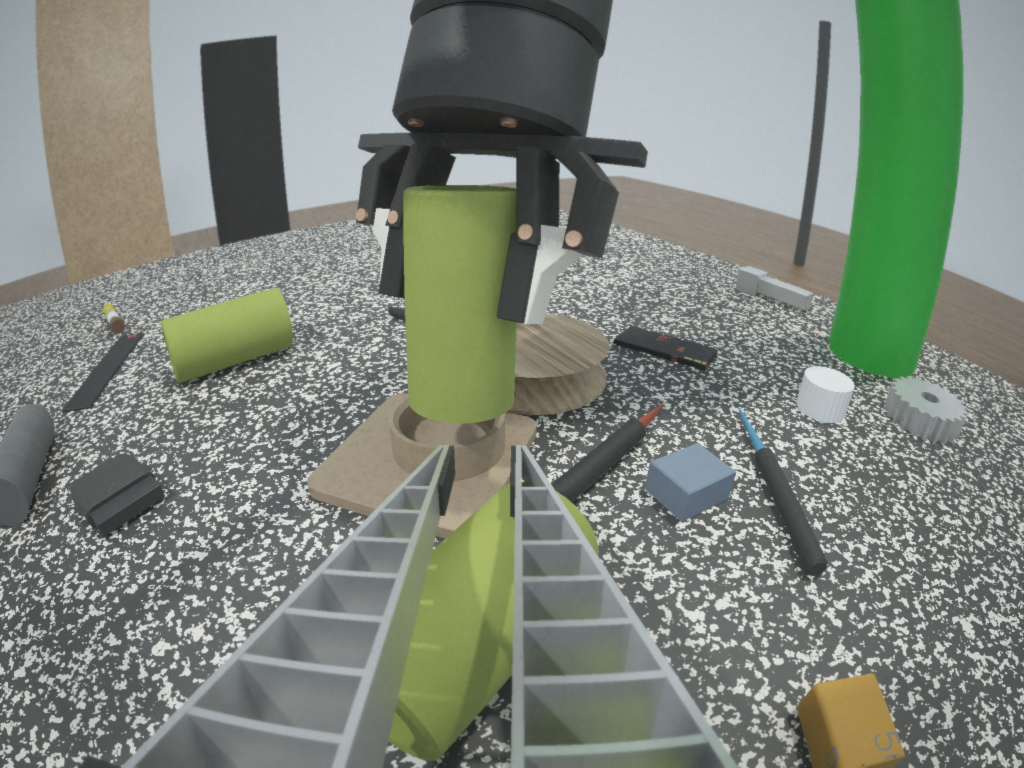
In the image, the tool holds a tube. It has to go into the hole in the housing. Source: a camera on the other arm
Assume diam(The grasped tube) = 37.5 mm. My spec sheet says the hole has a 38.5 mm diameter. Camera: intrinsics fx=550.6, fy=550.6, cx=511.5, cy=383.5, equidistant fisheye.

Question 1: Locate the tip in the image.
(461, 398)
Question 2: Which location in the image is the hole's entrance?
(446, 414)
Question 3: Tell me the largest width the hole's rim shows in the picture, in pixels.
97
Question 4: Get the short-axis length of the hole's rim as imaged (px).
51
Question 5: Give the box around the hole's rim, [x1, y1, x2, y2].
[398, 390, 495, 442]
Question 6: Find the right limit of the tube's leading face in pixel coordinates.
(513, 397)
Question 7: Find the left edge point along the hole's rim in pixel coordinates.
(398, 417)
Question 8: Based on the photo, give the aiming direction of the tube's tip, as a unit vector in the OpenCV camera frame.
[-0.04, 0.91, 0.40]
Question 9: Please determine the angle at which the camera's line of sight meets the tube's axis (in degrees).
65
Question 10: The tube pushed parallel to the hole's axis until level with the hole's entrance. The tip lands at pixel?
(462, 435)
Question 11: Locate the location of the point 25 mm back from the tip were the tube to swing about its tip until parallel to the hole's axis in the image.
(458, 334)
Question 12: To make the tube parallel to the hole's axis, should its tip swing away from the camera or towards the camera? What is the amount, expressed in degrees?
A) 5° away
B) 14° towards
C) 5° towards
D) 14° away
A
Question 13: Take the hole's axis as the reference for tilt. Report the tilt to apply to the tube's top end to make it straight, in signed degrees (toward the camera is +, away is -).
+5°
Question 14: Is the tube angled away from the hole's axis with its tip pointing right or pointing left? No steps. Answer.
Left
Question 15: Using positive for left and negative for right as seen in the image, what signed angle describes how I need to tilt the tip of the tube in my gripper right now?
-2°
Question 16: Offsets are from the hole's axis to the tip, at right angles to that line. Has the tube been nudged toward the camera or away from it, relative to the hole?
Toward it
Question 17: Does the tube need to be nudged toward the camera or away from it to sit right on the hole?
Away from it
